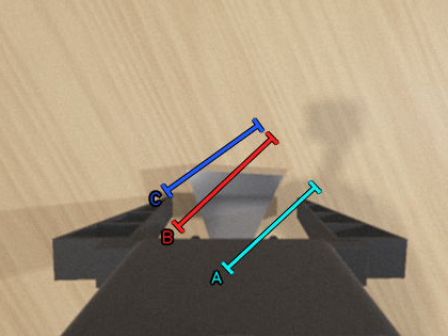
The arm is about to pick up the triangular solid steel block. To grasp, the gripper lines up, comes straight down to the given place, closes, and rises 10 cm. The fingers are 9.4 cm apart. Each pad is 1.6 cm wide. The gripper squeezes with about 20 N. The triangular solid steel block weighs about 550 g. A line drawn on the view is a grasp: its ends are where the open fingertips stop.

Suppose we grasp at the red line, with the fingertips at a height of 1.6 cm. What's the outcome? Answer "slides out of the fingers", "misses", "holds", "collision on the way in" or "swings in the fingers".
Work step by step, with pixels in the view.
Open fingertips: [178, 226] and [272, 138]
Way in: clear.
The fingers overlap it by 0.8 cm from their tips.
They meet a corner or a slope.
That's too steep for friction to hold.
Answer: slides out of the fingers
